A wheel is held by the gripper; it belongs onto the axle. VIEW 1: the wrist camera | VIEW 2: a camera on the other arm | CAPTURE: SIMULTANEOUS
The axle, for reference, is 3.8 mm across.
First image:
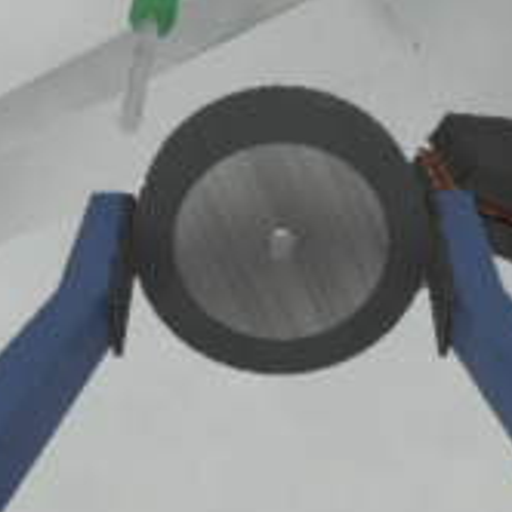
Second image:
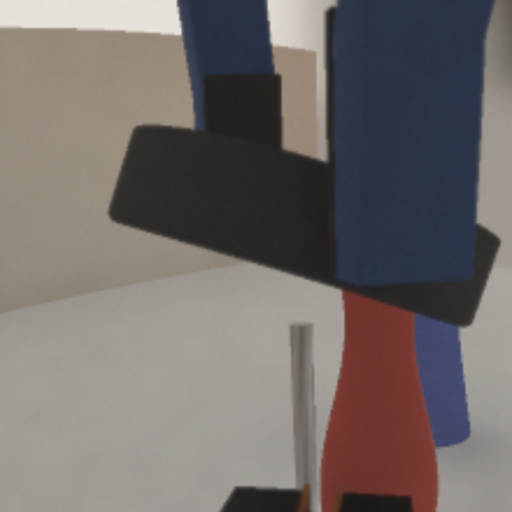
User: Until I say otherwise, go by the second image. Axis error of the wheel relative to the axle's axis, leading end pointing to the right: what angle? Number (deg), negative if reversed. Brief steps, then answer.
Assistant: Leading end at (289, 269)
10 mm back along its center line: (313, 195)
If it were straight, that would be at (287, 192)
The difference has a component of 26.4 px to the right
At about 7.98 px/mm, that's 26.4 / 7.98 = 3.3 mm
Its tail end leans asin(3.3 / 10) = 19° that way, so its leading end points to the left
So: -19

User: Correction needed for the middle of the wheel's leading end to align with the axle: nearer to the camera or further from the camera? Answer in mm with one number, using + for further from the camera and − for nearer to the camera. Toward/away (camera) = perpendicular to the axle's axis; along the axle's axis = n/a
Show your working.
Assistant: The second image: leading end at (289, 269), axle at (301, 324)
The first image: leading end at (280, 220), axle at (128, 125)
Let g be the gap along the axis, d the offset away from the second image's camera, and s the offset to the right in the second image
s ≈ -1.4 mm
In the second image it looks 7.1 mm out along the axis: 0.98 g + 0.19 d = 7.1
In the first image it looks 28.5 mm across the axis (right is positive): -1.0 d + 0.09 s = 28.5
Solving: g = 12.8 mm, d = -28.6 mm
So: 28.6

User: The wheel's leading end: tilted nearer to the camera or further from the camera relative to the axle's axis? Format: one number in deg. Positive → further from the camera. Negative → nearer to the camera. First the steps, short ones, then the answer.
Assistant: If it were straight, the wheel would be seen about 83° from end-on
It's seen about 89° from end-on
Its tail end leans 89 - 83 = 6° further from the camera, so its leading end points nearer to the camera
So: -6
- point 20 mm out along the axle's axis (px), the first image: (113, 196)
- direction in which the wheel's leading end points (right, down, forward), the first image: [-0.02, -0.14, 0.99]
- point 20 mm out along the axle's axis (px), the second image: (297, 205)
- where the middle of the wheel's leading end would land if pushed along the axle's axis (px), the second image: (292, 365)
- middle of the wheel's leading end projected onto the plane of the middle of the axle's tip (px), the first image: (280, 174)
